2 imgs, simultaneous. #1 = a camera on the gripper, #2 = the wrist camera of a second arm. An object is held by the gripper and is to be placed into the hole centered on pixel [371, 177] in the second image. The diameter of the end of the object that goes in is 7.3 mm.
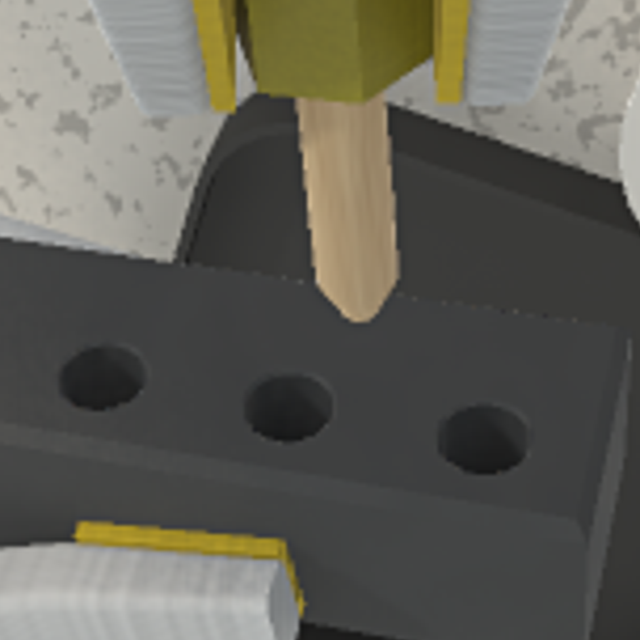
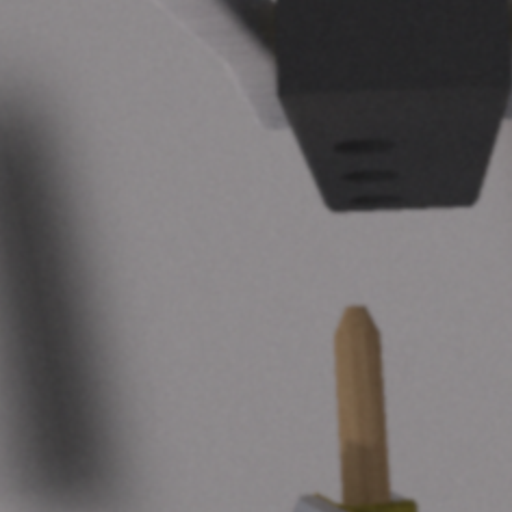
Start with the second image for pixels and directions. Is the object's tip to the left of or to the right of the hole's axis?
left

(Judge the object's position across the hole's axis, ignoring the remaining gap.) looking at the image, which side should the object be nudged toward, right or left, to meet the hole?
right

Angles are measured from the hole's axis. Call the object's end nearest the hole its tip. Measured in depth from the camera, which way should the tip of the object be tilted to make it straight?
Toward the camera

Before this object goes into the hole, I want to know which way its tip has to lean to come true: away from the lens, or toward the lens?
Toward the lens

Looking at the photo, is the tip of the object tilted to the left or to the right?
To the left.

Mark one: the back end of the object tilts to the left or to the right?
right

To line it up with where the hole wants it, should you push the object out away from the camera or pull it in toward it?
Pull in

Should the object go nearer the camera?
Yes
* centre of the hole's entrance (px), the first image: [289, 405]
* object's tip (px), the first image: [360, 309]
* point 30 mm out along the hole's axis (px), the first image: [267, 178]
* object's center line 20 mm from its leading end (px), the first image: [344, 136]
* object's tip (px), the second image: [355, 307]
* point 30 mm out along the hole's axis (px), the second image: [378, 377]
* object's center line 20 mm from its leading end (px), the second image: [363, 438]
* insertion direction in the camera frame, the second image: [-0.03, -0.97, 0.22]
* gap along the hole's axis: 18.8 mm
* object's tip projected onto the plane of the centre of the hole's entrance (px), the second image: [351, 189]
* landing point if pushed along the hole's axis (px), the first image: [368, 446]

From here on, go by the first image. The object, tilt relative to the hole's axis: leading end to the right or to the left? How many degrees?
1° right

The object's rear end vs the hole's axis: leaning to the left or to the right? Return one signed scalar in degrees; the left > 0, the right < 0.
1
